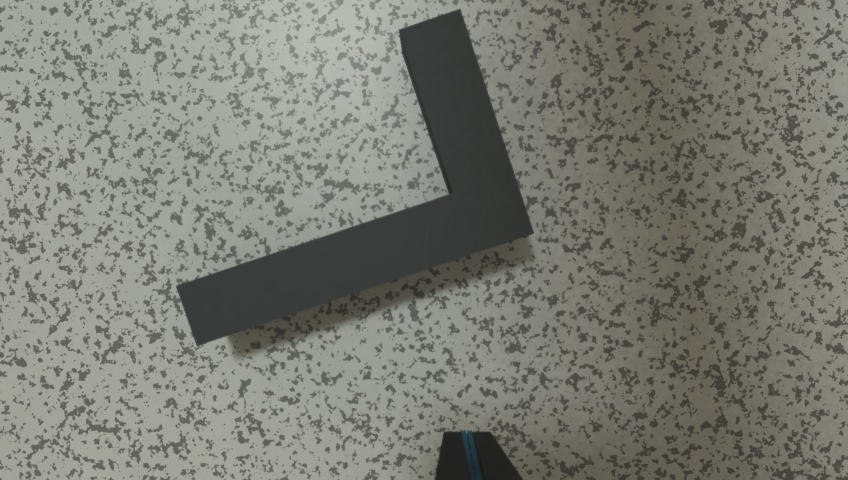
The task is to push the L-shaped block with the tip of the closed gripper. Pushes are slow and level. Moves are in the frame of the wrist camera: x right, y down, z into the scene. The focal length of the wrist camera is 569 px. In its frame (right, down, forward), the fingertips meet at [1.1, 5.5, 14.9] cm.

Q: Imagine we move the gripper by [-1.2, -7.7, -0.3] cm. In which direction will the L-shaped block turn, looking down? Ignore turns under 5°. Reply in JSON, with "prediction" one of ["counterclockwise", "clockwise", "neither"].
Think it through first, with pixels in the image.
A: The push goes from [466, 450] to [420, 156].
In the image, it goes mostly up.
The center of mass is at [389, 209].
The push's line passes right of the center of mass.
Pushing up, right of the center of mass, turns it counterclockwise.
Answer: {"prediction": "counterclockwise"}
